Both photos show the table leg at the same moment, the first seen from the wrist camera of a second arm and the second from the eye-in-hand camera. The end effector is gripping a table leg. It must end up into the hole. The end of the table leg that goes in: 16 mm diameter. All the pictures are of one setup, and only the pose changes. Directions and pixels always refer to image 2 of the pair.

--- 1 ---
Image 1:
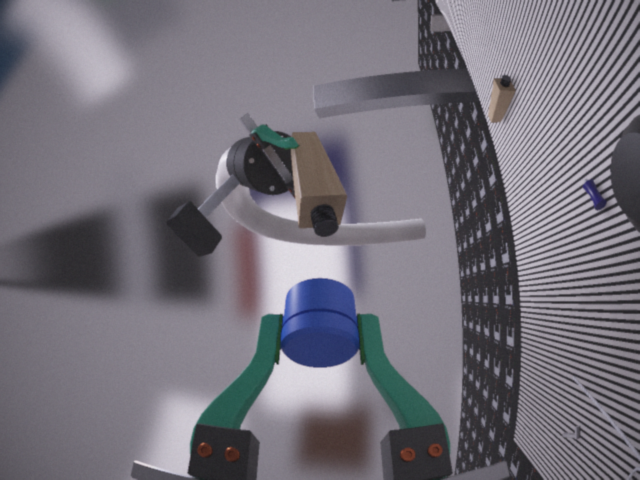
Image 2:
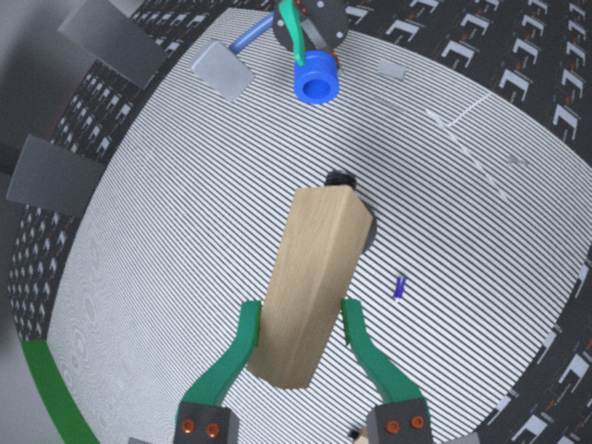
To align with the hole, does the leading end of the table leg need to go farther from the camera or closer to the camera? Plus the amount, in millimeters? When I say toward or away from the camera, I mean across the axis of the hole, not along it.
0.0 mm

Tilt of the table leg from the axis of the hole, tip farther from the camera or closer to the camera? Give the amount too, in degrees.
4° farther

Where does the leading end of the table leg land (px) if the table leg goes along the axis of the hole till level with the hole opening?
(333, 88)

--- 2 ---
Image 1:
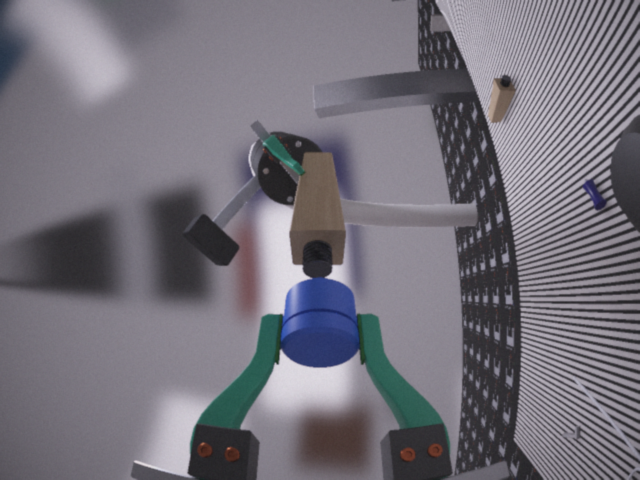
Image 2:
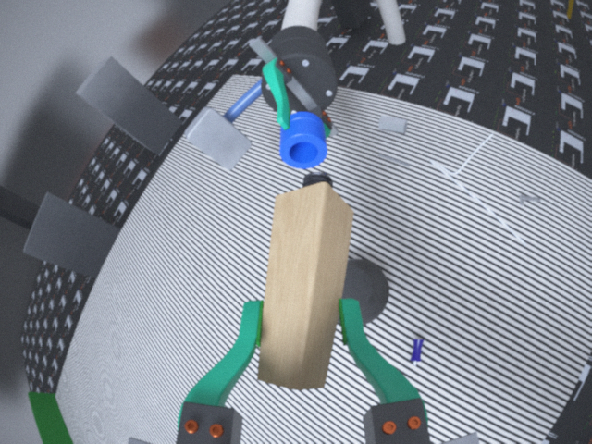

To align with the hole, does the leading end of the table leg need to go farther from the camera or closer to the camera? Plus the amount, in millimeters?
5.8 mm farther

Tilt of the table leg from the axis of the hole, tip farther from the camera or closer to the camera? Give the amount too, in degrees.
5° closer

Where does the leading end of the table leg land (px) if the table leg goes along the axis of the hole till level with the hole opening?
(315, 145)

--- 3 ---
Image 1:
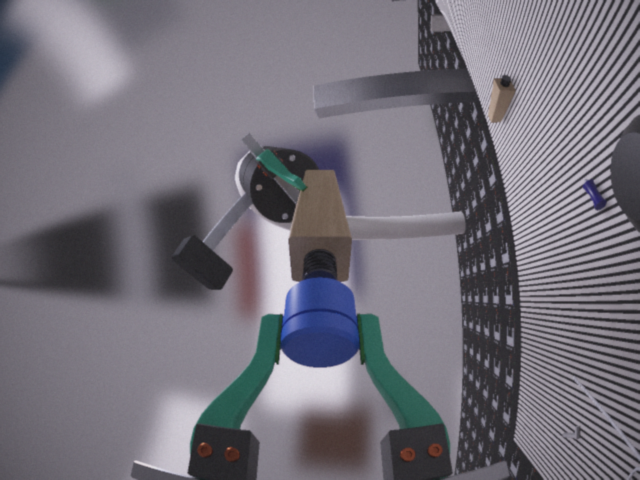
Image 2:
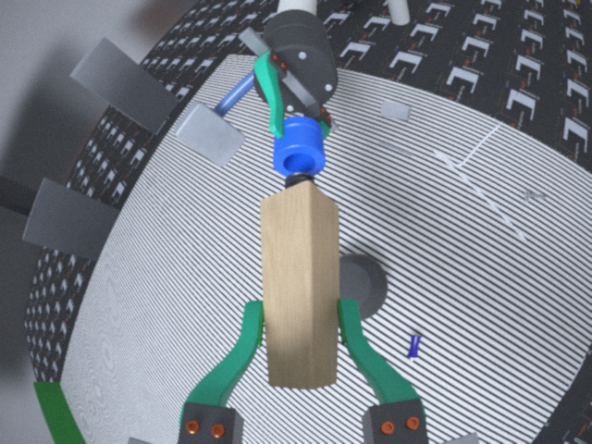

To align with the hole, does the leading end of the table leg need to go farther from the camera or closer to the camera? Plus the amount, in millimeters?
0.0 mm

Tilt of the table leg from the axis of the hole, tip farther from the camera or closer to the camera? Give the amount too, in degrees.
0°

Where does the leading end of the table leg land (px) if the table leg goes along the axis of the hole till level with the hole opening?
(299, 163)

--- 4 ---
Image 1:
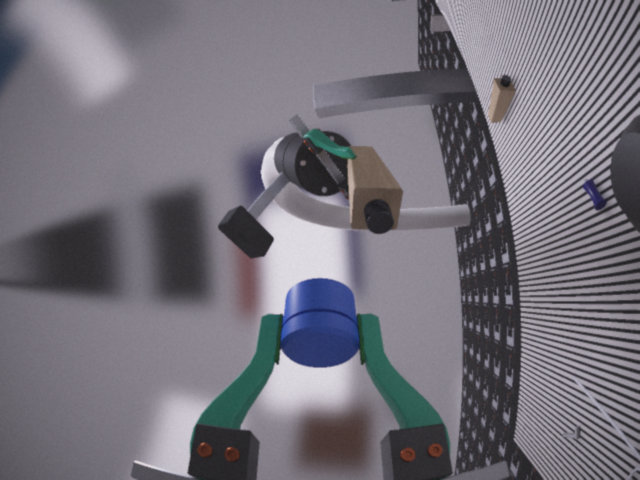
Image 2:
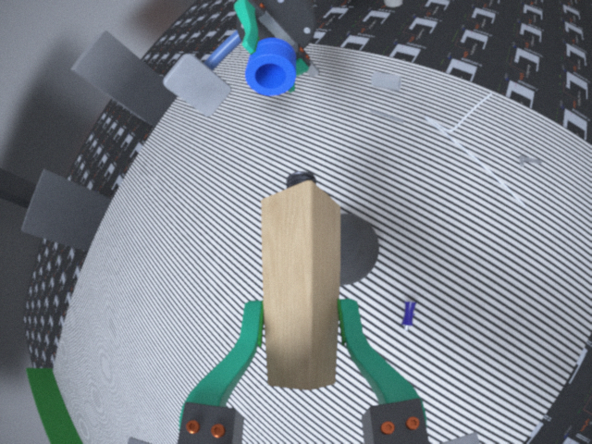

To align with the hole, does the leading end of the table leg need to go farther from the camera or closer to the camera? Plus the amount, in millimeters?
28.2 mm closer

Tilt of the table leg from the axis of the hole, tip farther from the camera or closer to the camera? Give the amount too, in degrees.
0°

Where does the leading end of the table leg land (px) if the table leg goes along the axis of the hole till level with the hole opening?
(300, 114)

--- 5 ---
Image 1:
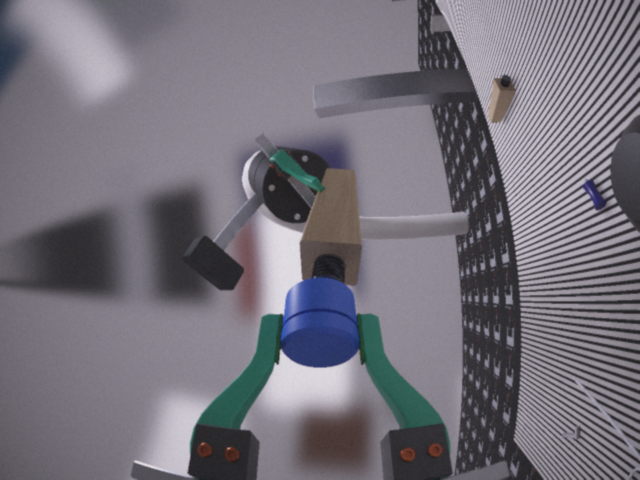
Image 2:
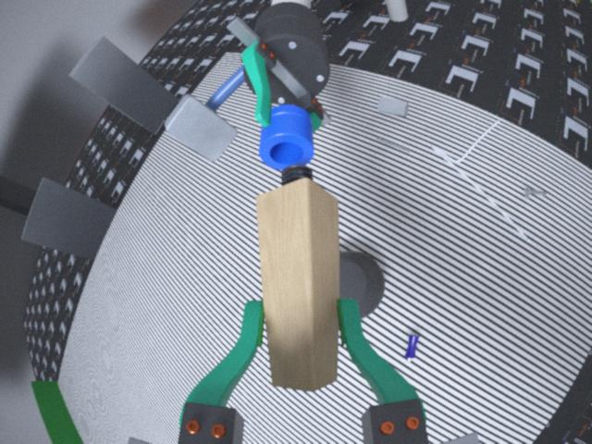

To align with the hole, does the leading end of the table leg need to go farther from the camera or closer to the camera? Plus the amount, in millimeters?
0.0 mm

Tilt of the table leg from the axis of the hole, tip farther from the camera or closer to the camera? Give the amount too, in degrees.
7° closer

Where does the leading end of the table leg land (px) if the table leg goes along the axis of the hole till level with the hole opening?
(296, 153)
